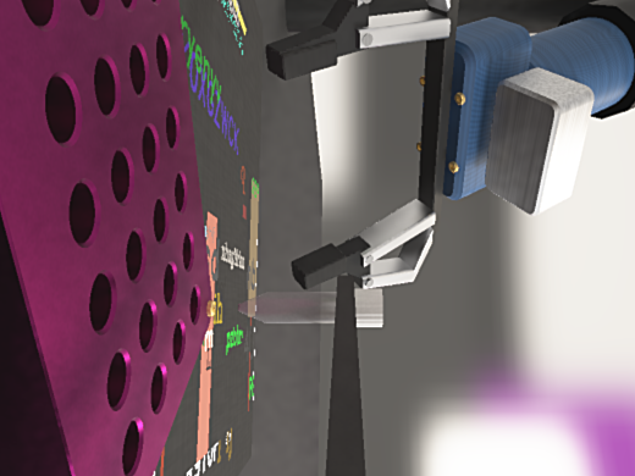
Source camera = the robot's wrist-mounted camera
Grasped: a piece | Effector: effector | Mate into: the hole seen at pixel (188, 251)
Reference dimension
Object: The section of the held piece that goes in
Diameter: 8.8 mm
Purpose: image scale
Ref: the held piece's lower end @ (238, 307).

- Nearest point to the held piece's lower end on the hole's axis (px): (232, 251)
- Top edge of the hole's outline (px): (189, 232)
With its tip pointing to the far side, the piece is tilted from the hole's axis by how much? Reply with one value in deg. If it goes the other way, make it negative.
0
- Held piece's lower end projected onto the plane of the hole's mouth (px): (197, 307)
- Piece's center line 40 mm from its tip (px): (377, 307)
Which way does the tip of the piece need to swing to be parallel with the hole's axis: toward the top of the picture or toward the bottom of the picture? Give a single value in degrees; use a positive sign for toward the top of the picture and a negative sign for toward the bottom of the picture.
0
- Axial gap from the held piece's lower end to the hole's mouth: 12.0 mm
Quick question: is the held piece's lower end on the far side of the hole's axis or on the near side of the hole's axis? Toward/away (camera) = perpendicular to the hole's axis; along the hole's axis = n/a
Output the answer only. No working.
Far side
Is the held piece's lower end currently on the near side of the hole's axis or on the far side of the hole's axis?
Far side
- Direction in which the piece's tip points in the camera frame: [-1.00, 0.00, 0.00]
